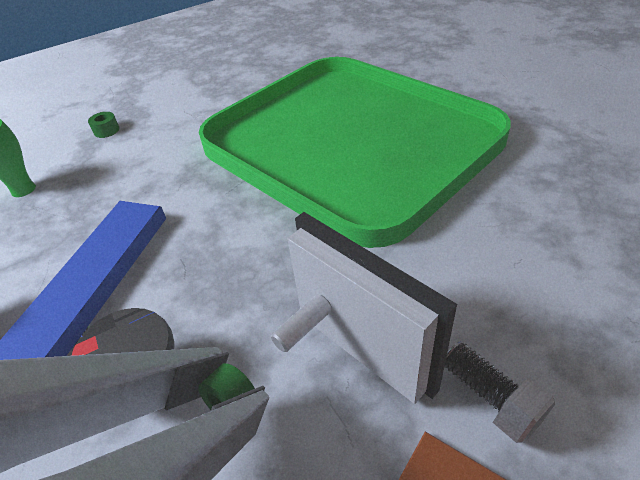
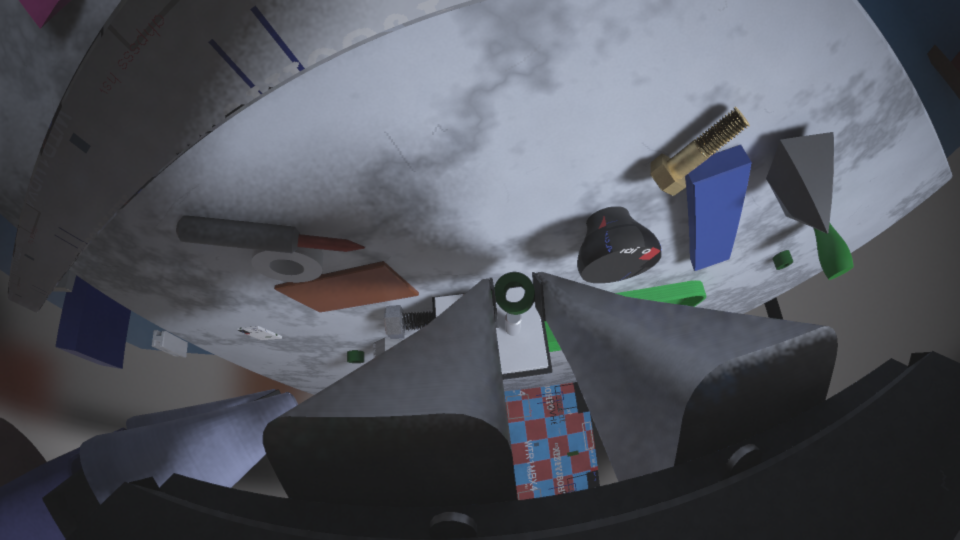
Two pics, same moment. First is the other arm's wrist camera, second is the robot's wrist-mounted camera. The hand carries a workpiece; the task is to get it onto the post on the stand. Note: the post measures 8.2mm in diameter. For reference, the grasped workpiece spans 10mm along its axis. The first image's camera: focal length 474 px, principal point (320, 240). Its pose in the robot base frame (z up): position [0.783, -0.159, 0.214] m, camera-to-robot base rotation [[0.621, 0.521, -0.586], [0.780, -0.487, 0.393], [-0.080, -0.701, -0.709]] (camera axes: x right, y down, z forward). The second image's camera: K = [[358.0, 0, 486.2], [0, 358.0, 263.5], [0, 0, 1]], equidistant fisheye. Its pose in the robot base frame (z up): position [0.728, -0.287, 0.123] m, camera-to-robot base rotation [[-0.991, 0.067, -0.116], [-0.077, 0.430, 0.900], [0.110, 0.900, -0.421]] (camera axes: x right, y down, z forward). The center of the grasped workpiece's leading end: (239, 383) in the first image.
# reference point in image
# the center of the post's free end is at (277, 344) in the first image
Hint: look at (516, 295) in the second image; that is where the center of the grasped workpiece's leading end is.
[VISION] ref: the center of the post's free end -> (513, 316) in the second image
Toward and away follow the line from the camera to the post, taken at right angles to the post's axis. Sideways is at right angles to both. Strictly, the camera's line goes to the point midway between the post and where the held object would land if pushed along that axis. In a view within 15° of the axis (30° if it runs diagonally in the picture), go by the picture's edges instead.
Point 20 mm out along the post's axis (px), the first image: (232, 384)
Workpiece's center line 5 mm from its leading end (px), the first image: (228, 393)
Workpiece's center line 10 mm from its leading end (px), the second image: (513, 291)
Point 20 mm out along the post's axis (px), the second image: (514, 304)
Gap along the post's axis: 17.2 mm
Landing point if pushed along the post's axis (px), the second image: (515, 307)
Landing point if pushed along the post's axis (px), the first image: (277, 349)

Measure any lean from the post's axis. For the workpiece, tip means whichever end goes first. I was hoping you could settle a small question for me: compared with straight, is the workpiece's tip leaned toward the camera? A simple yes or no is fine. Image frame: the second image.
No

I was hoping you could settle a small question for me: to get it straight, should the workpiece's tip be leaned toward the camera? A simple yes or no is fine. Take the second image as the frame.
Yes

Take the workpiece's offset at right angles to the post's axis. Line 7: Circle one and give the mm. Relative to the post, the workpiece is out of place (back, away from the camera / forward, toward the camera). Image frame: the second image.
Back, away from the camera, 4.8 mm

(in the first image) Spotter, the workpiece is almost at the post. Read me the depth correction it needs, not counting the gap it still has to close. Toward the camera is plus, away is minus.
+4.7 mm

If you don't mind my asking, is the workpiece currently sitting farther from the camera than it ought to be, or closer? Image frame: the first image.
farther
